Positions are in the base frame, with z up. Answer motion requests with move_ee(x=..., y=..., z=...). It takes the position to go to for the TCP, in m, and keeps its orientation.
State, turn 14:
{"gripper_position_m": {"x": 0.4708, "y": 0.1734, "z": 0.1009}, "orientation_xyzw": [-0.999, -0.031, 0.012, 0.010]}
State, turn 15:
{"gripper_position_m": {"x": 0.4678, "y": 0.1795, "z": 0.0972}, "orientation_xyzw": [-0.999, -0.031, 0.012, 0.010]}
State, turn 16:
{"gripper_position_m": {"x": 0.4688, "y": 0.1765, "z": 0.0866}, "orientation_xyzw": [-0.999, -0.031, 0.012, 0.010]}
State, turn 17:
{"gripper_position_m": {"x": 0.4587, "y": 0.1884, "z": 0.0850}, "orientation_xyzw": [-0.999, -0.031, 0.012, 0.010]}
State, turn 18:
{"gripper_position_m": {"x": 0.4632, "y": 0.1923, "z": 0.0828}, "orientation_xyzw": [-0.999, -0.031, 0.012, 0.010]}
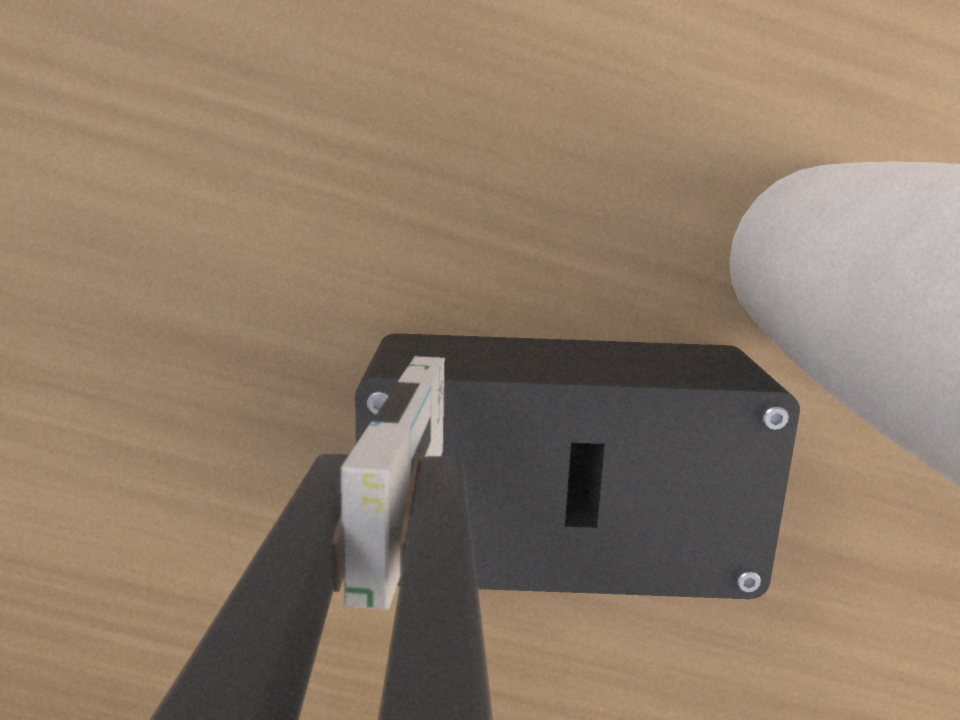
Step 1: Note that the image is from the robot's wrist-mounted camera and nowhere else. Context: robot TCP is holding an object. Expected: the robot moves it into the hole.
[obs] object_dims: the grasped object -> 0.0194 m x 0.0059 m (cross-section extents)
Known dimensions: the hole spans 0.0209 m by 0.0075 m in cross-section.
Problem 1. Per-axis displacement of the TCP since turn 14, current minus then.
{"x": -0.0076, "y": 0.0189, "z": -0.0181}
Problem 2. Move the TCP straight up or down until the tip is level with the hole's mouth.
move_ee(x=0.4632, y=0.1923, z=0.0714)
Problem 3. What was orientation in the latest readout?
[-0.999, -0.031, 0.012, 0.010]
